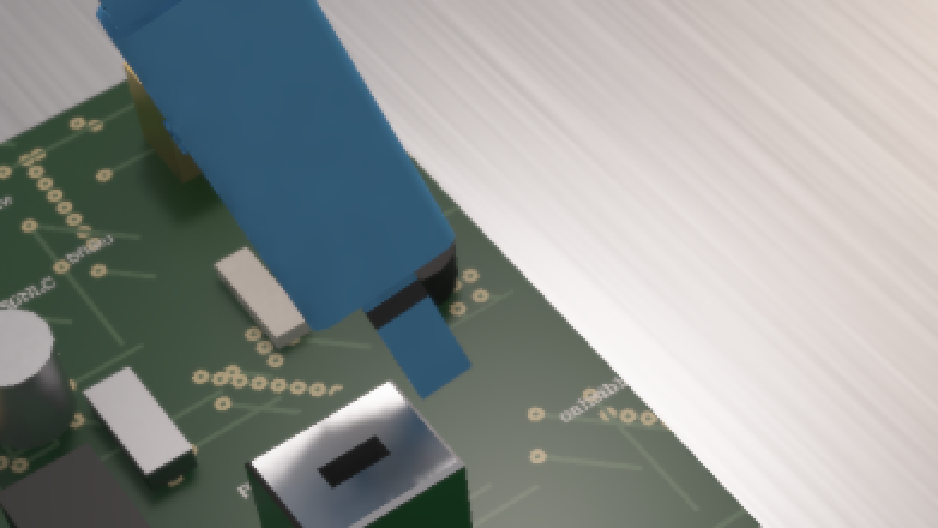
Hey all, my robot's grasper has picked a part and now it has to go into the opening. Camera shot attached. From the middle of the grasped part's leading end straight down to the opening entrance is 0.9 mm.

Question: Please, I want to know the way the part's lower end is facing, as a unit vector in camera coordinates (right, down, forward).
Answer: [0.40, 0.60, 0.69]
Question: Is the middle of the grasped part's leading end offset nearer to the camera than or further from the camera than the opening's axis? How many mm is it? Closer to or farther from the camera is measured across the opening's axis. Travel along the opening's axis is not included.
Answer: 5.6 mm further
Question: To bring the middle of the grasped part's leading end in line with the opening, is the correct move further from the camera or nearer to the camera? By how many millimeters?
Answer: 5.6 mm nearer
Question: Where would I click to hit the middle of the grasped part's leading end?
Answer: (444, 378)
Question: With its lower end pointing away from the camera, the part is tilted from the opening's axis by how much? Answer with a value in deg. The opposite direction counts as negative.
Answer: -13
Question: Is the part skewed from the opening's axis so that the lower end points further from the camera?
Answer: no
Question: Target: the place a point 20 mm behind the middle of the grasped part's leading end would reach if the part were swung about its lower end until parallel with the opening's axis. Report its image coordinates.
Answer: (421, 190)
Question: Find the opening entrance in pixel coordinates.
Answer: (354, 461)
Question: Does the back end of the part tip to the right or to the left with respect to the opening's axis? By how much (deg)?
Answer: 20° left
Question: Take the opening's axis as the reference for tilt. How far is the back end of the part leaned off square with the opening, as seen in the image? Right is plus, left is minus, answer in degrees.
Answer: -20°
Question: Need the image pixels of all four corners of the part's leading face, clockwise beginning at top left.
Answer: (415, 390), (466, 356), (473, 366), (422, 400)
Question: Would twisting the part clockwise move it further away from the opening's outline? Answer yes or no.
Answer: Yes
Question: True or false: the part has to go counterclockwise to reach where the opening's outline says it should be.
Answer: True.
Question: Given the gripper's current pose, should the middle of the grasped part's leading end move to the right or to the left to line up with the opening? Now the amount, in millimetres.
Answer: 7.4 mm left
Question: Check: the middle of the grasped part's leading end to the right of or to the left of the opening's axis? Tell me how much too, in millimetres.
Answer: 7.4 mm right
